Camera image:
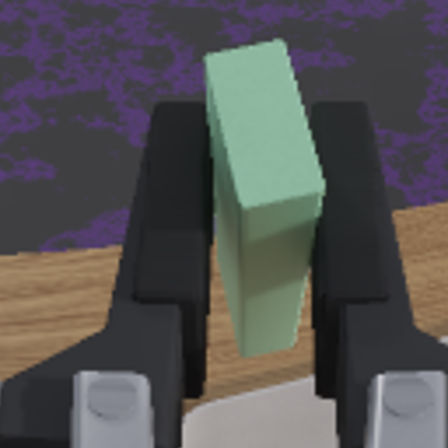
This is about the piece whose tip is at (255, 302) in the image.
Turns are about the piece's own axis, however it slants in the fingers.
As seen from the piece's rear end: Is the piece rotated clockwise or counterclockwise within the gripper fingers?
Counterclockwise

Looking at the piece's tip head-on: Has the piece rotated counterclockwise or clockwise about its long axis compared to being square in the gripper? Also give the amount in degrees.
Clockwise, 13°

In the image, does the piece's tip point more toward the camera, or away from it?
Away
